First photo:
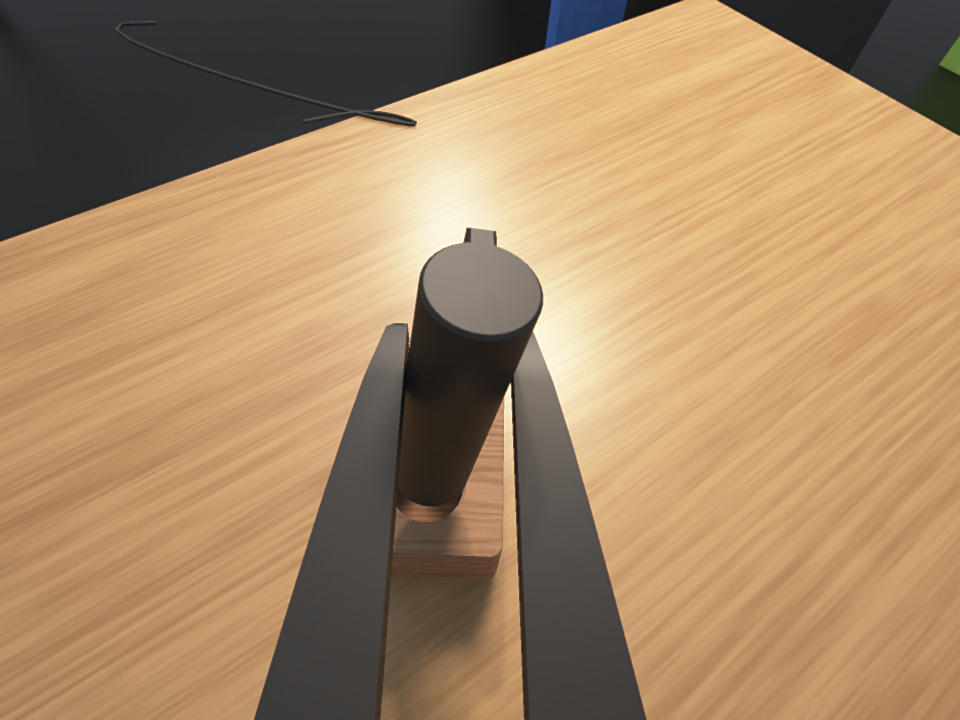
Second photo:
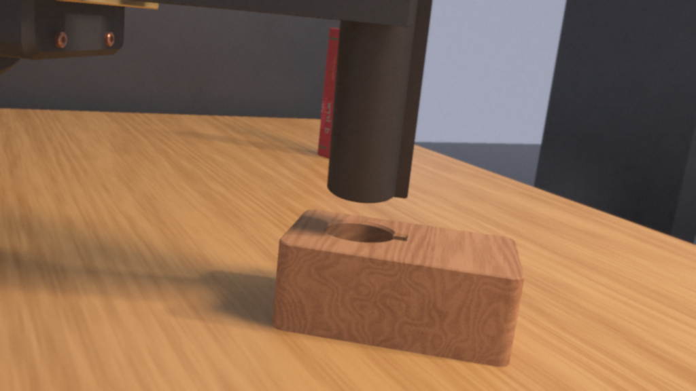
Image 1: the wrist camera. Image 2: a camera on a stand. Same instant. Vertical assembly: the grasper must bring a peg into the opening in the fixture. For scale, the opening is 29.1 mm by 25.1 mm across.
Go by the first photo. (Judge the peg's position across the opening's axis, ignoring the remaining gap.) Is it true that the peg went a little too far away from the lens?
No

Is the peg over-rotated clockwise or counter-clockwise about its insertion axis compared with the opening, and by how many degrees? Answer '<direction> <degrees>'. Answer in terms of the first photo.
counter-clockwise 2

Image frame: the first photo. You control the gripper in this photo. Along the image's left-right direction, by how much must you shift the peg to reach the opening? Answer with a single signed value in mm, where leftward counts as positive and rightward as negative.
+1.5 mm

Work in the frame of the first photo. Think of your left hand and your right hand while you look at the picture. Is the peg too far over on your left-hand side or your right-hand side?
It's too far over on the right-hand side.

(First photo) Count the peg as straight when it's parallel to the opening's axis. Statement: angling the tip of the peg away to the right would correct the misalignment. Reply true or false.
true

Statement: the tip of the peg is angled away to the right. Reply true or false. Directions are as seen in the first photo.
false

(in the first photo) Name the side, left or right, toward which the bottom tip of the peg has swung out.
left
